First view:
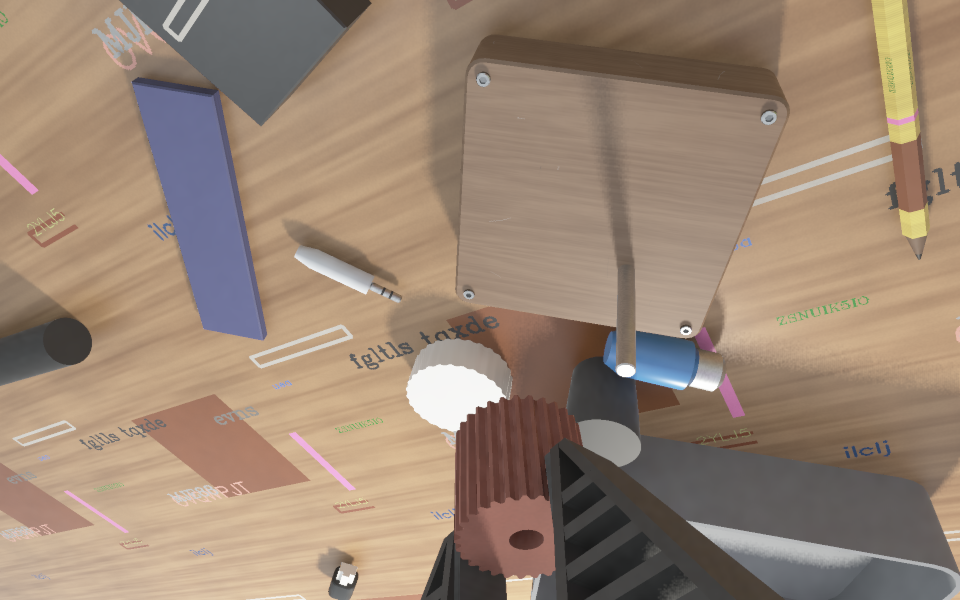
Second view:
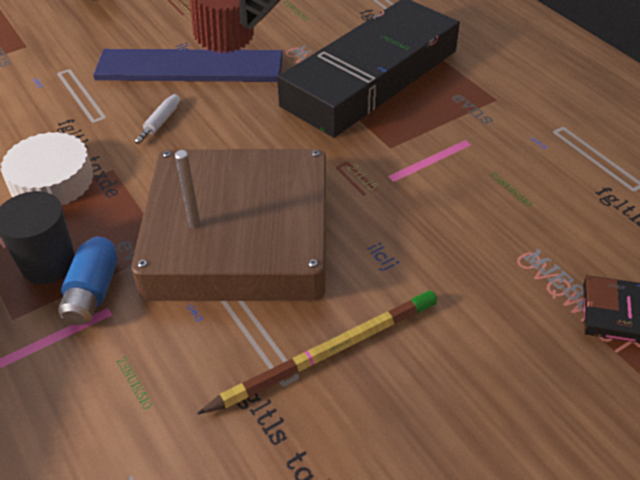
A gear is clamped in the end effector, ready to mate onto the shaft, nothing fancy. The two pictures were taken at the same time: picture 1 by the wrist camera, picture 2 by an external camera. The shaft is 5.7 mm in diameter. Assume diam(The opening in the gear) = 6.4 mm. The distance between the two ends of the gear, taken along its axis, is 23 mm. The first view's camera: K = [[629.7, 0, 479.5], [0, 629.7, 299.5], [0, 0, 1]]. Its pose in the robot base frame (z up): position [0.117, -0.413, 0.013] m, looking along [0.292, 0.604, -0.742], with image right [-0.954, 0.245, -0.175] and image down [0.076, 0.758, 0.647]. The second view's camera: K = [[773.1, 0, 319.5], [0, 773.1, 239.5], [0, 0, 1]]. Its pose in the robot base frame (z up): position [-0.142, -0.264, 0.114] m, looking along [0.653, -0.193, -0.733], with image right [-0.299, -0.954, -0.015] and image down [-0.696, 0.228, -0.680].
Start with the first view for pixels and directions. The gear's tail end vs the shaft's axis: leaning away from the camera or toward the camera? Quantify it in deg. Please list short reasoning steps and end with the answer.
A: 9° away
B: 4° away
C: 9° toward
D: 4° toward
If it were straight, the gear would be seen about 54° from end-on
It's seen about 50° from end-on
Its tail end leans 54 - 50 = 4° toward the camera, so its leading end points away from the camera
Final answer: D
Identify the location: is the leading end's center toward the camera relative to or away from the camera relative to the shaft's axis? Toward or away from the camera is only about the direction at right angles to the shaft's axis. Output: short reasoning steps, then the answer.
The first view: leading end at [517, 439], shaft at [625, 371]
The second view: leading end at [223, 31], shaft at [181, 153]
Let g be the gap along the axis, d the offset away from the first view's camera, and s the offset to the right in the first view
s ≈ -24.3 mm
In the first view it looks 14.9 mm out along the axis: 0.73 g + 0.68 d + 0.06 s = 14.9
In the second view it looks 27.4 mm across the axis (right is positive): -0.99 d - 0.14 s = 27.4
Solving: g = 45.0 mm, d = -24.2 mm
Final answer: Toward
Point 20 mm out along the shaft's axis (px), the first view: [625, 427]
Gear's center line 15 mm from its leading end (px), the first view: [523, 500]
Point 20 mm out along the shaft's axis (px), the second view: [174, 118]
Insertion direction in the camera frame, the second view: [0.01, 0.68, 0.73]
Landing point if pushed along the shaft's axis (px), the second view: [233, 116]
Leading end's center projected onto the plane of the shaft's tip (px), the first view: [540, 299]
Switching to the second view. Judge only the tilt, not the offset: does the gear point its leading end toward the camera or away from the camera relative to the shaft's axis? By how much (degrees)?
Away, 12°
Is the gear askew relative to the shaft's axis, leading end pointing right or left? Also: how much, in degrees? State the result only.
Left, 3°
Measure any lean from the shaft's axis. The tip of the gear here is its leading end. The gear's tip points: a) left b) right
a
